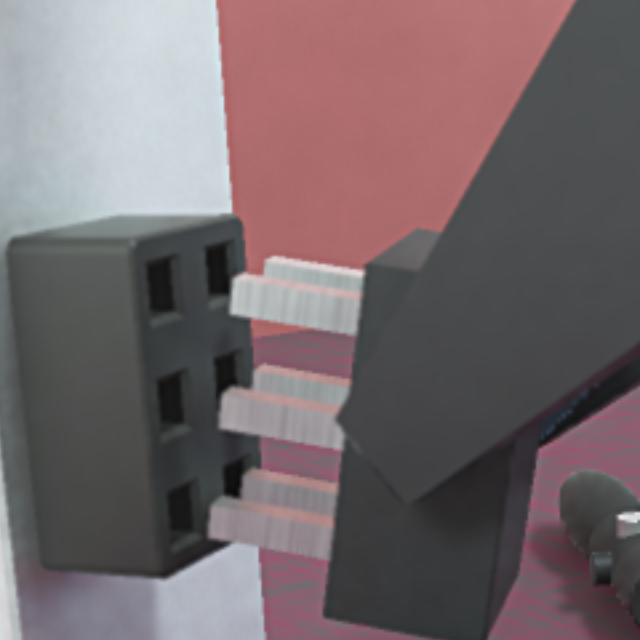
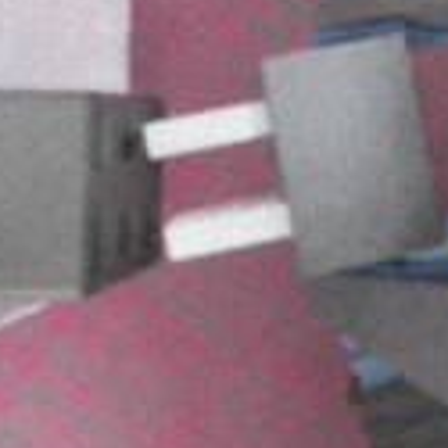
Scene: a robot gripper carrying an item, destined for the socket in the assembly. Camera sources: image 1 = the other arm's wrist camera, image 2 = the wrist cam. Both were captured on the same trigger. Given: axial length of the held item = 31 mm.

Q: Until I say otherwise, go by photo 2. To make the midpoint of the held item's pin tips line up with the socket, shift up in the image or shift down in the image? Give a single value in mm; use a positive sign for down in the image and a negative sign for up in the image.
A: 0.0
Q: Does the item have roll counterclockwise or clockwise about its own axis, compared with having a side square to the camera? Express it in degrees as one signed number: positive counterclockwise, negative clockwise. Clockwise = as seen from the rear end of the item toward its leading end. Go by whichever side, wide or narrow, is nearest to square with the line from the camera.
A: 1.5
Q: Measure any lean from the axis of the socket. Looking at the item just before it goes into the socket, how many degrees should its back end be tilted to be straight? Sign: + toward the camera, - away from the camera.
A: +10.1°
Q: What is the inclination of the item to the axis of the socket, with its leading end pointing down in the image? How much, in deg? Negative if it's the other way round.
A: 13.0
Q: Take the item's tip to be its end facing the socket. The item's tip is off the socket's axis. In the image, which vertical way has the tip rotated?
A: Down
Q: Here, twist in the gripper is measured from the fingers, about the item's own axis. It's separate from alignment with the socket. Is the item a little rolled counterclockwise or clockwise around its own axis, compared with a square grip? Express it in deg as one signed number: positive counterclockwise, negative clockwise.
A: 2.5
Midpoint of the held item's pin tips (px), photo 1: (241, 395)
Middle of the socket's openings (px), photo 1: (204, 393)
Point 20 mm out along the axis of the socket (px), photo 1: (372, 399)
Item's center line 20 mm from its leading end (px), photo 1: (423, 427)
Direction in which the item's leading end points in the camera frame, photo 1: [-0.97, -0.19, 0.13]
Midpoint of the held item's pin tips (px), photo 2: (164, 188)
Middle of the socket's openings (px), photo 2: (129, 187)
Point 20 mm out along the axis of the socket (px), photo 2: (285, 190)
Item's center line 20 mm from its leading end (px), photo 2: (319, 156)
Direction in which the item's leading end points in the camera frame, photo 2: [-0.97, 0.19, -0.13]
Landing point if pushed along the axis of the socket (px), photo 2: (129, 187)
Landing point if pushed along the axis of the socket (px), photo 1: (204, 393)
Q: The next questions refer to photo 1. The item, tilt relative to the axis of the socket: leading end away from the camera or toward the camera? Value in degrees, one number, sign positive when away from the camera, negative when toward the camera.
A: -14.5
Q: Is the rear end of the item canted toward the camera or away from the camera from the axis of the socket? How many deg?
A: 14.5° away
